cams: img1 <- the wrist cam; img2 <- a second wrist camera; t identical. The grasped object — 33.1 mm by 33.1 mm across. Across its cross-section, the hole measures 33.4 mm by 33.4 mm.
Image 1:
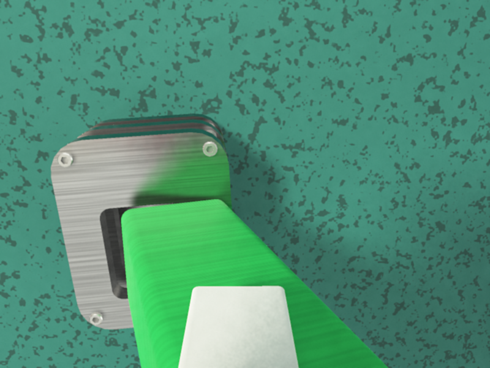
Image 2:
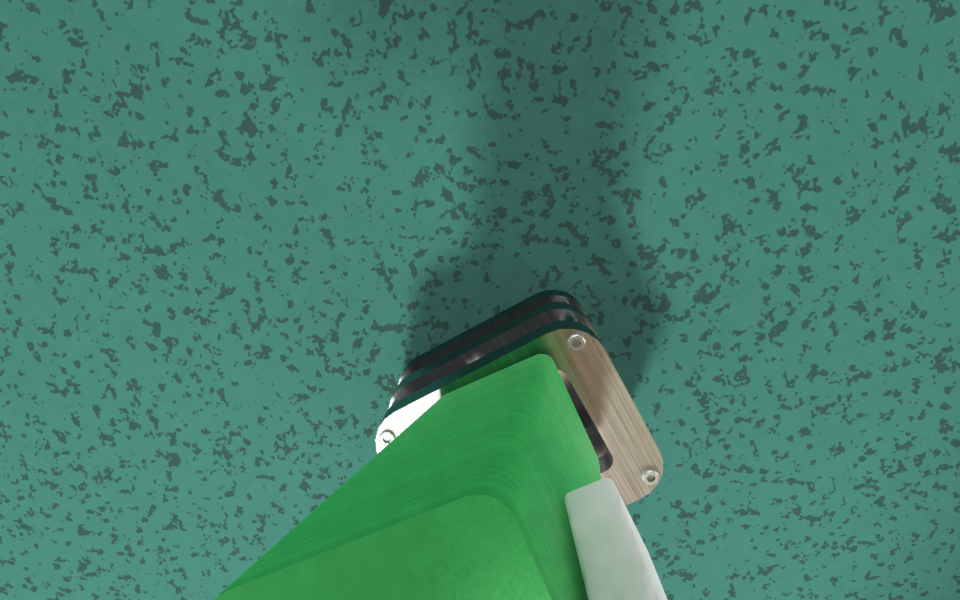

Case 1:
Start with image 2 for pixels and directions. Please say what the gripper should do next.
Swing the grasped object's tail end 7° right and 14° farther from the camera, pivoting on its leading end. Turn it 3° counterclockwise, as seen from its tail end. Shift the grasped object 4 mm right and 6 mm farther from the camera. Then guide it straight in.
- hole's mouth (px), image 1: (157, 251)
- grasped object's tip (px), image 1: (177, 252)
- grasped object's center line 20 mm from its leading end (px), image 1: (192, 281)
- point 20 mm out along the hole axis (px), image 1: (149, 283)
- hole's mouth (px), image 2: (533, 443)
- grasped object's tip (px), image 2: (516, 433)
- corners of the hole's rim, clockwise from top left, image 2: (448, 420), (560, 364), (617, 465), (509, 515)
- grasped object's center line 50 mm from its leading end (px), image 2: (485, 516)
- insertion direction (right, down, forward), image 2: [0.03, -0.26, 0.96]
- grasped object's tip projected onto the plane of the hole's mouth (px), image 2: (516, 424)
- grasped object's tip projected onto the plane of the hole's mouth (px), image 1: (178, 245)
